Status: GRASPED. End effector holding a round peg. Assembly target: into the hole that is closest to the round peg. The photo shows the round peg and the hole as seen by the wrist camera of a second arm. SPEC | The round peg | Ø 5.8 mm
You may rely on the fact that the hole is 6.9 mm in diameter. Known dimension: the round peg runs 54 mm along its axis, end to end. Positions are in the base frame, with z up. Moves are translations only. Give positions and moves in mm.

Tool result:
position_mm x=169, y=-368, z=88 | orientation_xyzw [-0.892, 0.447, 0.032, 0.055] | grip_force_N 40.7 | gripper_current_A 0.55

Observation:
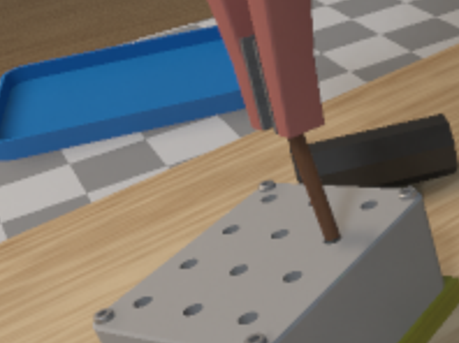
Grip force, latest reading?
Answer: 40.7 N
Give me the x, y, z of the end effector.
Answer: x=169, y=-368, z=88
